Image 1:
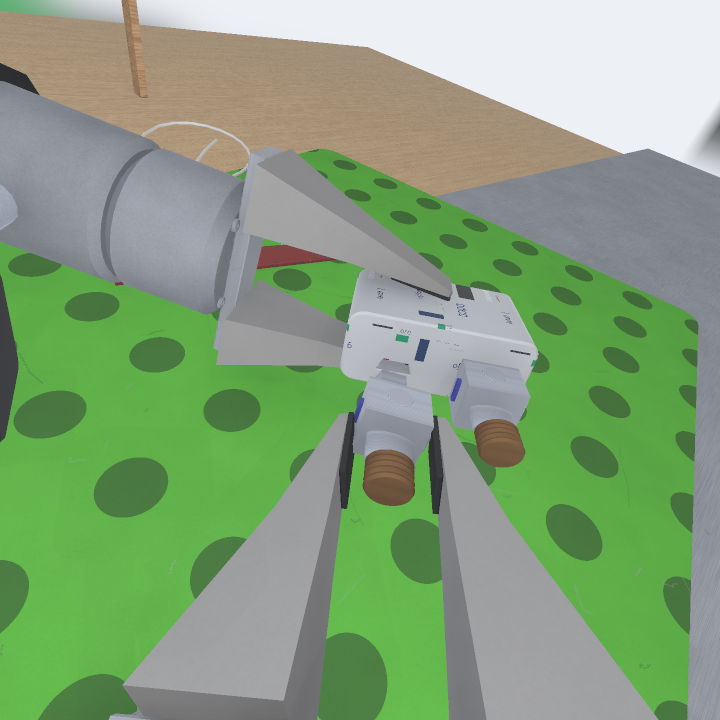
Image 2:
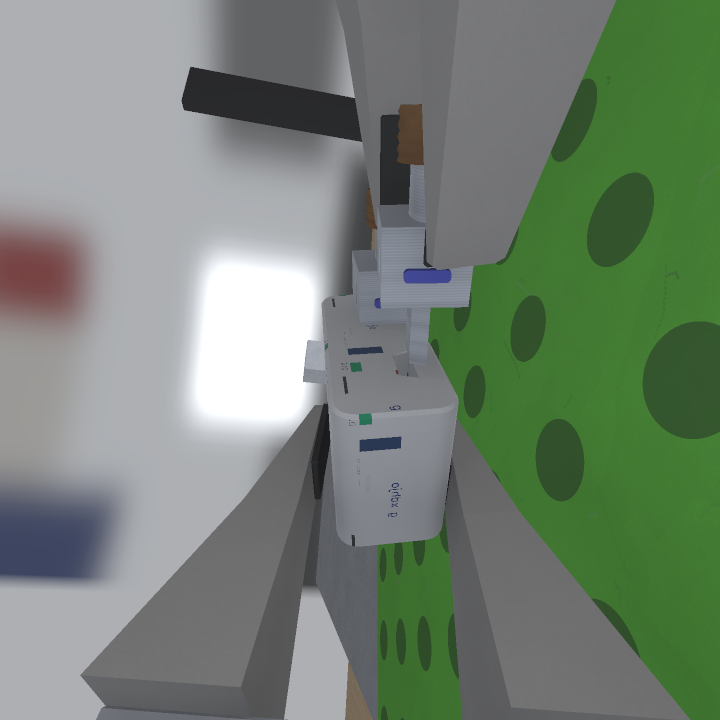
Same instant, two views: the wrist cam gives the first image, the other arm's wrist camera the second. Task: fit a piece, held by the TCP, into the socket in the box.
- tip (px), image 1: (392, 376)
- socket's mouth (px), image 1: (394, 367)
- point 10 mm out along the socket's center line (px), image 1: (394, 382)
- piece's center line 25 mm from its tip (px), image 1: (391, 419)
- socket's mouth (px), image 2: (405, 363)
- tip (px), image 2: (414, 353)
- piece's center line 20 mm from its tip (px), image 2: (419, 279)
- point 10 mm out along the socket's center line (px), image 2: (406, 329)
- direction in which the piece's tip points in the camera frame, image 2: [0.02, 0.86, 0.52]
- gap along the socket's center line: 2.9 mm
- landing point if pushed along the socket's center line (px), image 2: (414, 363)
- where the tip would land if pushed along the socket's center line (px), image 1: (392, 372)
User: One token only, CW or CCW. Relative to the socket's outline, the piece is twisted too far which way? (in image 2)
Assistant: CW
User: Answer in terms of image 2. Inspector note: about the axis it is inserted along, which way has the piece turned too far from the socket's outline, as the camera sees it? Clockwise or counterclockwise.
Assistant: clockwise
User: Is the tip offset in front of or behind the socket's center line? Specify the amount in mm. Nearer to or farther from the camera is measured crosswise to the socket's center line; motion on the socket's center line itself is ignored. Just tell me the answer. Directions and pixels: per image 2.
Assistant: behind, 0.5 mm
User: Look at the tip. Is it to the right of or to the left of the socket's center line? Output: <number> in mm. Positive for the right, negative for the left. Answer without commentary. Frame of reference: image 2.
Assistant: 2.3
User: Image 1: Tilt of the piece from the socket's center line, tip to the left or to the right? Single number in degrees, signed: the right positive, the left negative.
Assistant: 0
